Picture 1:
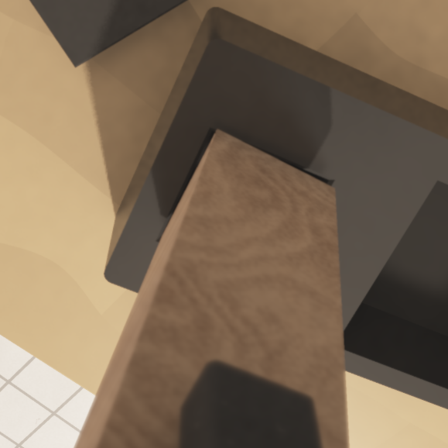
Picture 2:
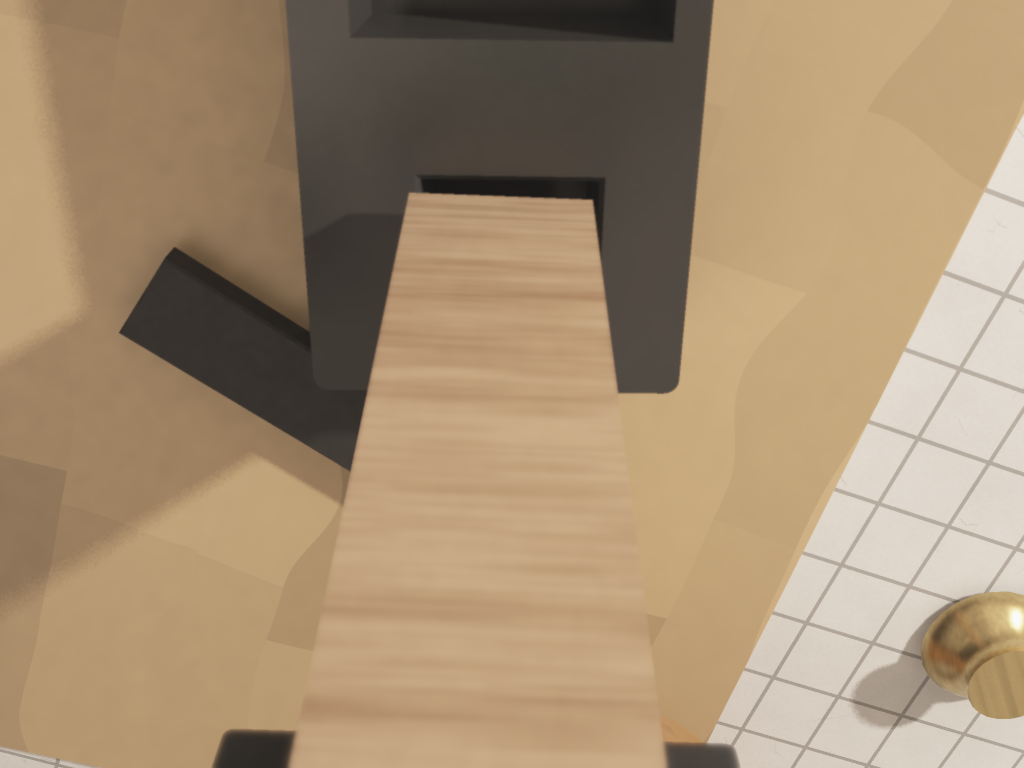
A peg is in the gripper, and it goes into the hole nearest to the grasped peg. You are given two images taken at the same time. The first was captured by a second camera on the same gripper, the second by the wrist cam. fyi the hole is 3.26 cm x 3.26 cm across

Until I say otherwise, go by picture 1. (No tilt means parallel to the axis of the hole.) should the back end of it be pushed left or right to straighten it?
right

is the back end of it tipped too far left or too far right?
left

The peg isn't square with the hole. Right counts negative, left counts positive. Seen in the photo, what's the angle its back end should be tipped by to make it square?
-7°

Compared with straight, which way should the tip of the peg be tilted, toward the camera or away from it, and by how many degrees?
Toward the camera, 5°

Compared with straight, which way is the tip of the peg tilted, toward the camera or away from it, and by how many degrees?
Away from the camera, 5°

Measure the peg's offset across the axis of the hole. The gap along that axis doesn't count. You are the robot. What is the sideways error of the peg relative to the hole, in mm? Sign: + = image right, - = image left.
+0.8 mm

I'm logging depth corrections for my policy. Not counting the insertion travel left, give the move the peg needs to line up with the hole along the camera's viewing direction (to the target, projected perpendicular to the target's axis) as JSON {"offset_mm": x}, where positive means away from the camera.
{"offset_mm": 1.8}

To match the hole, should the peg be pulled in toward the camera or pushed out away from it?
Pushed out

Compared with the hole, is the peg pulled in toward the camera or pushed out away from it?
Pulled in
